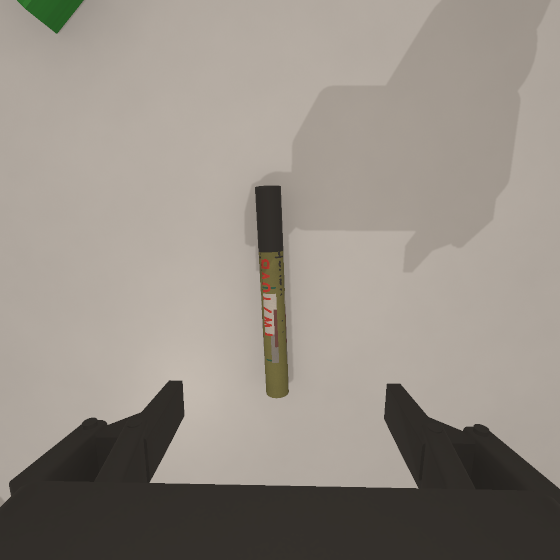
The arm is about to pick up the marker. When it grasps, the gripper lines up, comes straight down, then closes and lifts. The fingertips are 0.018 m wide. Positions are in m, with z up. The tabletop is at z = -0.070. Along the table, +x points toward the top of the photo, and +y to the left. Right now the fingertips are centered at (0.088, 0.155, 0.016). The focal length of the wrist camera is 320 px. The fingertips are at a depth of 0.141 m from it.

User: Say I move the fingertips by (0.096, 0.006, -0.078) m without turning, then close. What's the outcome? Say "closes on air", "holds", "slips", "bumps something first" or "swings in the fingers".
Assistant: holds

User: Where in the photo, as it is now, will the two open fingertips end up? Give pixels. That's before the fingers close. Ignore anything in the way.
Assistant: (203, 188) and (347, 188)

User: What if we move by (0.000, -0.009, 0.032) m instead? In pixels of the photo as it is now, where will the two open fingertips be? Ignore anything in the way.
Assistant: (179, 451) and (440, 456)

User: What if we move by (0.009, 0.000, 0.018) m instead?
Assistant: (167, 404) and (401, 408)

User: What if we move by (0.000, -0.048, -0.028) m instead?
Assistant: (291, 369) and (461, 371)

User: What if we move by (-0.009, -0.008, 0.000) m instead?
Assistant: (203, 417) and (402, 420)

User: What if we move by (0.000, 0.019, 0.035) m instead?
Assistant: (95, 456) and (360, 460)

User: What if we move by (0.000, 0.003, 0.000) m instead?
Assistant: (177, 398) and (378, 401)

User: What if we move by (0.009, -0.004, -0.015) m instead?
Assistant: (200, 364) and (385, 367)

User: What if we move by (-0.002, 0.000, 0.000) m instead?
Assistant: (183, 402) and (384, 406)
